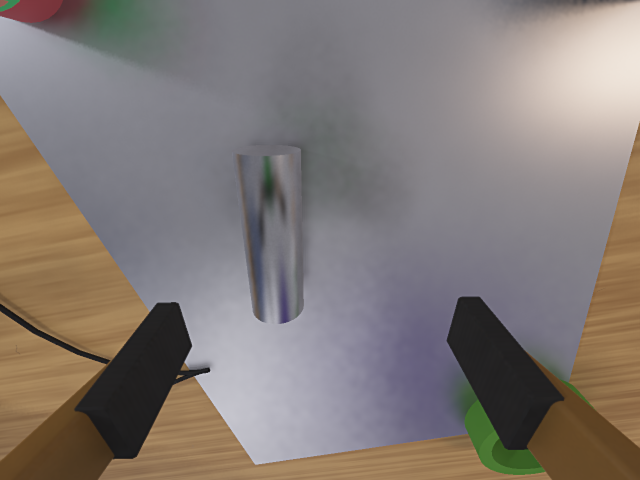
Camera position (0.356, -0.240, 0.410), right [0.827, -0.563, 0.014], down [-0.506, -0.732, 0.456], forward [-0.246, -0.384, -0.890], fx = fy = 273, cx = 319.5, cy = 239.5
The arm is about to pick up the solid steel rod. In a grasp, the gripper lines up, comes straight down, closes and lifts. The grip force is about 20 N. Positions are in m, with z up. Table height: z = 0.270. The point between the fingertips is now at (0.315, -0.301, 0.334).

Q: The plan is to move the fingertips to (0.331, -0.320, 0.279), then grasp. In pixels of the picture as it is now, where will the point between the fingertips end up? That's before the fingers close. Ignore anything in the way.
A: (359, 260)

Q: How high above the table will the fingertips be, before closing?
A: 0.009 m

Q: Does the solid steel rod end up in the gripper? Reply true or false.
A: false
